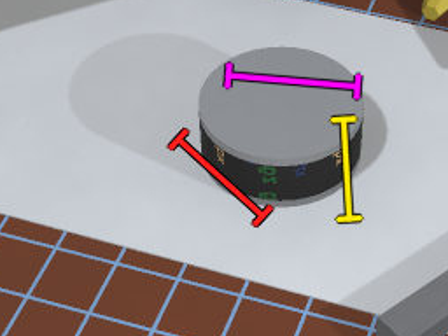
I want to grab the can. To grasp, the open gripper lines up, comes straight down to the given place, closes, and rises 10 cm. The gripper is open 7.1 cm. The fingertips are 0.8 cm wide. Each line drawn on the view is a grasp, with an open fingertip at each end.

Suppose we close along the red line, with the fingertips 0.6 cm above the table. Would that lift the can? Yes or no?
No
